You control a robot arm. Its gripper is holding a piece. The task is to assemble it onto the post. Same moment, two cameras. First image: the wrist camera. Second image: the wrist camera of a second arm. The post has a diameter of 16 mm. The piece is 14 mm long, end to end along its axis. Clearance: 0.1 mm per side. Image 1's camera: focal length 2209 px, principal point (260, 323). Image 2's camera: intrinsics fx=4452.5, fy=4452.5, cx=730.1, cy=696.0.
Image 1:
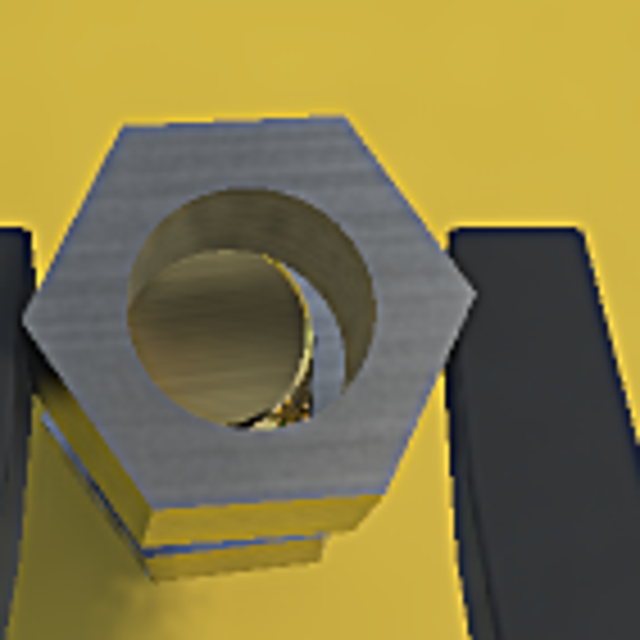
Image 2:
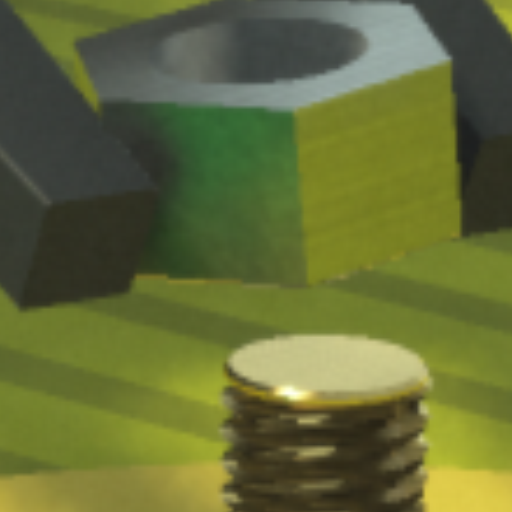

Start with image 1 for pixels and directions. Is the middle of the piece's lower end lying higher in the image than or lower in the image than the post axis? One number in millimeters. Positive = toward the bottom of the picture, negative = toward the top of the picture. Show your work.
Bottom at (230, 360), post at (210, 333)
Gap along the axis ≈ 9.8 mm
Pushed straight on, it lands at (232, 393)
Its miss has a component of 60.0 px toward the bottom of the picture
Scale that way ≈ 12.94 px/mm
Offset = 60.0 / 12.94 = 4.6 mm
Answer: +4.6
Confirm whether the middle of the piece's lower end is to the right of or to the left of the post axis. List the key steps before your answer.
Bottom at (230, 360), post at (210, 333)
Gap along the axis ≈ 9.8 mm
Pushed straight on, it lands at (232, 393)
Its miss has a component of 22.4 px to the right
Scale that way ≈ 13.35 px/mm
Offset = 22.4 / 13.35 = 1.7 mm
Answer: right
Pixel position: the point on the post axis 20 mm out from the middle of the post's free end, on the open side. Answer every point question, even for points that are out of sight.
(203, 254)
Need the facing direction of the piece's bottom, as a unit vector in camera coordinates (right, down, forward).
[-0.11, 0.27, 0.96]
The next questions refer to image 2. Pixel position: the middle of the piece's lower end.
(274, 225)
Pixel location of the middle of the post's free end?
(326, 363)
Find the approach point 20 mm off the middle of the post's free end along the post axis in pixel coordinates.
(330, 102)
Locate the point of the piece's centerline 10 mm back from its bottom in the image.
(263, 97)
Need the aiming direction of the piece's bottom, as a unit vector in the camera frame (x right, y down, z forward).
[0.04, 0.90, 0.43]
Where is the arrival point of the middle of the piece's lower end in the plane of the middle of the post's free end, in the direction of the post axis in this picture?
(272, 350)
